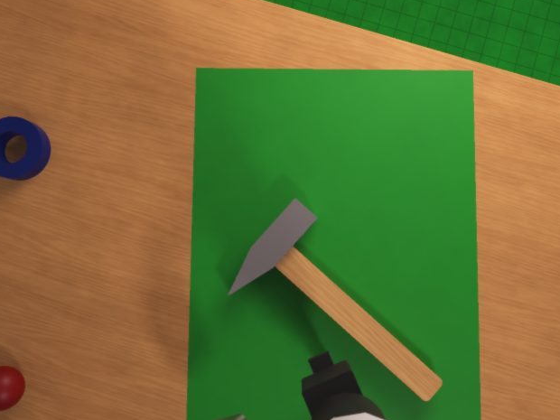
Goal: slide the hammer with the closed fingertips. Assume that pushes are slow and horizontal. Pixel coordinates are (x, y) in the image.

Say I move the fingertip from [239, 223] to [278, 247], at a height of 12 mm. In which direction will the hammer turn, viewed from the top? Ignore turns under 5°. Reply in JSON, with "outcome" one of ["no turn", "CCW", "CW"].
{"outcome": "no turn"}
